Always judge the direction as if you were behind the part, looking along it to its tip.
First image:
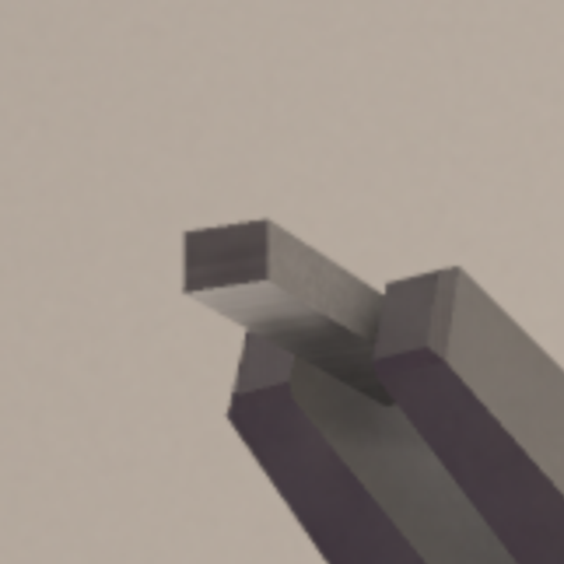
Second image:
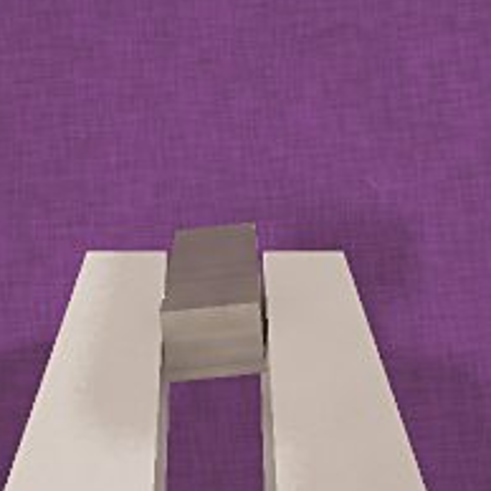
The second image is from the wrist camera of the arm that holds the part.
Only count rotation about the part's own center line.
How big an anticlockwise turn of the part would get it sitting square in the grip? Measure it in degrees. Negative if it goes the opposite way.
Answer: -6
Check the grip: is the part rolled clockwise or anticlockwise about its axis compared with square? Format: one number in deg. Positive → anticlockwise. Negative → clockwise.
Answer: +6
